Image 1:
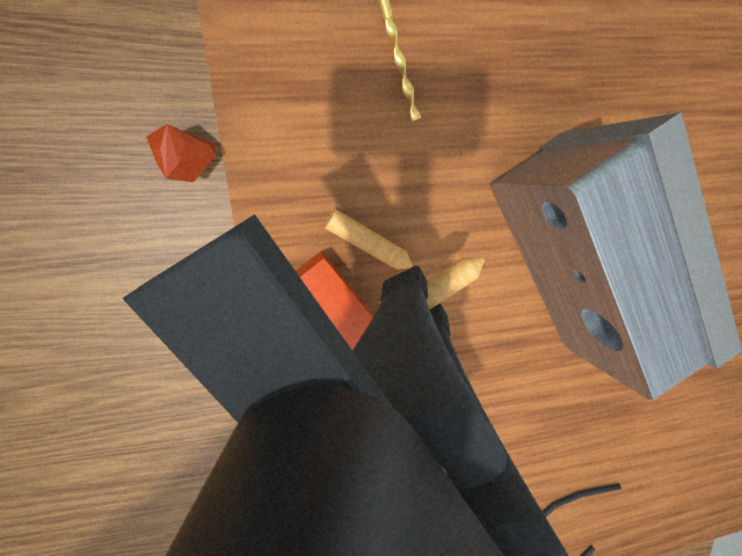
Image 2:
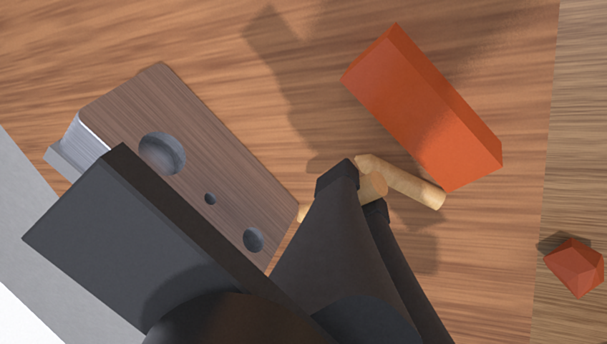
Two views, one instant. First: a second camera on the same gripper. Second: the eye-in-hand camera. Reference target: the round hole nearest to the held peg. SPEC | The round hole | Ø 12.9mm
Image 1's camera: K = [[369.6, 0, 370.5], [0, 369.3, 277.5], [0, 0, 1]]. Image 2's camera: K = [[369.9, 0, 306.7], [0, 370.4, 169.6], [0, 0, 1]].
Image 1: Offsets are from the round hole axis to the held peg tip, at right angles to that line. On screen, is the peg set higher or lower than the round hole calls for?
higher
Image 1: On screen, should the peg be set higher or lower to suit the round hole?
lower
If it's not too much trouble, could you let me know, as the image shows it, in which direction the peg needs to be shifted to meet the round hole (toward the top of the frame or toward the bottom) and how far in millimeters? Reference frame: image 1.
Toward the bottom of the frame, 1 mm
